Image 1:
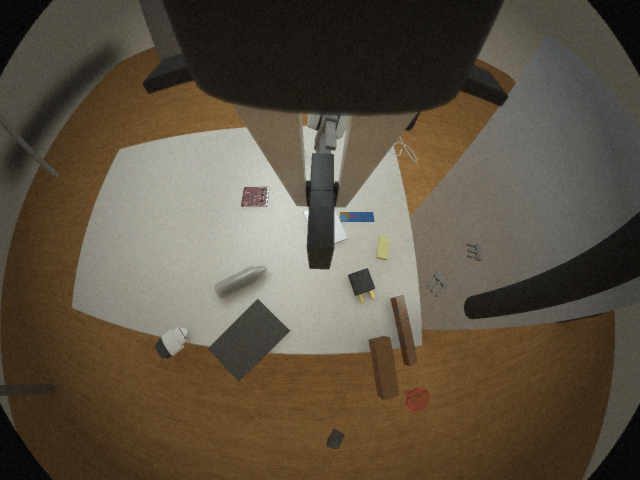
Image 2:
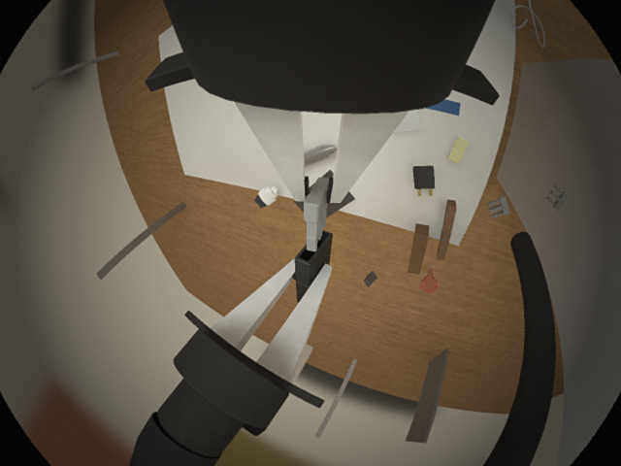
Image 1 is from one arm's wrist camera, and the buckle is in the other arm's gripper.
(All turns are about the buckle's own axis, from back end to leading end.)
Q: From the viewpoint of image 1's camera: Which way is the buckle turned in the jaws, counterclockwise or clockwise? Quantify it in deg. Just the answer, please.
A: 13° counterclockwise
